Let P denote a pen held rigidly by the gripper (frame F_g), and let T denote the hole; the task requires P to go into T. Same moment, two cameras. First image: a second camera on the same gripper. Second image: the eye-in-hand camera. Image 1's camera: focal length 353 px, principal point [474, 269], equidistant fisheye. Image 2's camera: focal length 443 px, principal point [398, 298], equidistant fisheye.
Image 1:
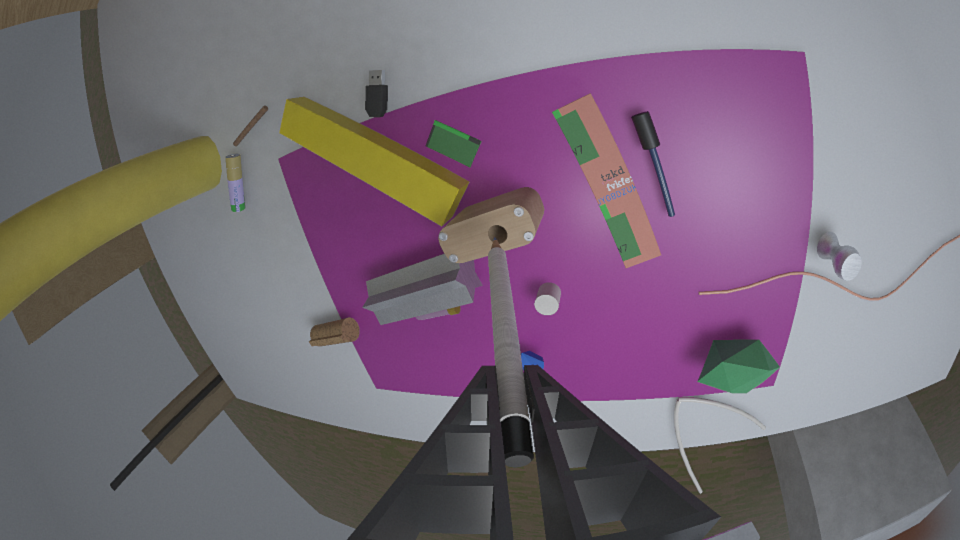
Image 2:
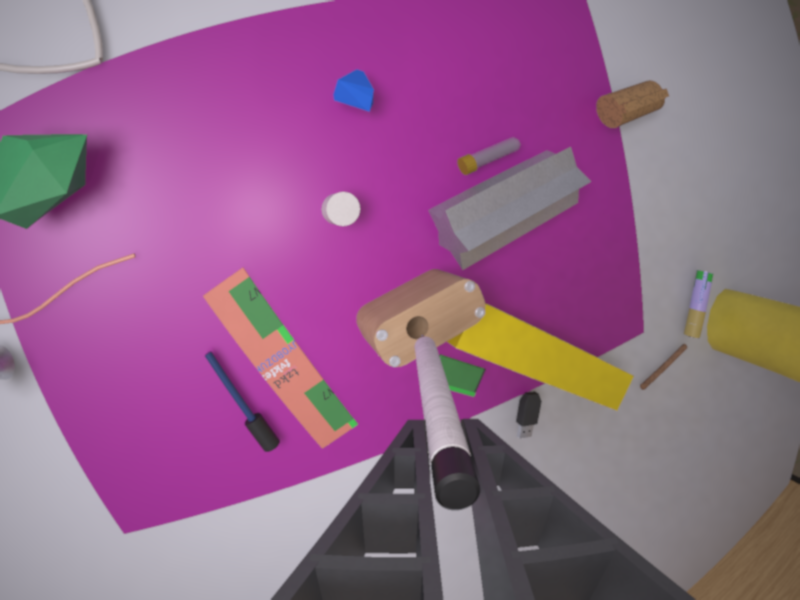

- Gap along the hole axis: 9.8 mm
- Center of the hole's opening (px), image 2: [417, 327]

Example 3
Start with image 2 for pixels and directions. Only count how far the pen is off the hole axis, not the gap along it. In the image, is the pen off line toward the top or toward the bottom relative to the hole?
Toward the bottom

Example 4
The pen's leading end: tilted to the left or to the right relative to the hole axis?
Right
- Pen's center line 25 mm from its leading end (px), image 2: [425, 348]
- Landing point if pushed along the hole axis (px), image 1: [498, 232]
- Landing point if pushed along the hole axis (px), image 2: [416, 331]
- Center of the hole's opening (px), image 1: [497, 234]
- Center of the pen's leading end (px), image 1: [494, 237]
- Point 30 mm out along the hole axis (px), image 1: [484, 254]
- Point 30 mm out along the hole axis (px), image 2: [439, 343]
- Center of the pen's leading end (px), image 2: [422, 335]
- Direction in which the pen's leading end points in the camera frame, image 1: [0.00, -0.52, 0.85]
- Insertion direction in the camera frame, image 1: [0.31, -0.46, 0.84]

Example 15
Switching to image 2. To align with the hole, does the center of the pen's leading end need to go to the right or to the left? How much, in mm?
0.7 mm right

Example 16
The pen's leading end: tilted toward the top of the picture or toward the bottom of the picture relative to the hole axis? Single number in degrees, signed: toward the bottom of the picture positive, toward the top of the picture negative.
2.9

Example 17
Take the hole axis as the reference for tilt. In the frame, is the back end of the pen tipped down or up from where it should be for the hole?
up
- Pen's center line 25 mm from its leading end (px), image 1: [497, 258]

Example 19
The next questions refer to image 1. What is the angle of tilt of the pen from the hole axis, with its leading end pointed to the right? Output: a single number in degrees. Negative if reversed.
-17.8

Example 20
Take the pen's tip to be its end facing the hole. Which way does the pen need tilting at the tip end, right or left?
Right

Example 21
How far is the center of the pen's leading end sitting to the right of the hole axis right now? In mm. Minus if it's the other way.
0.7
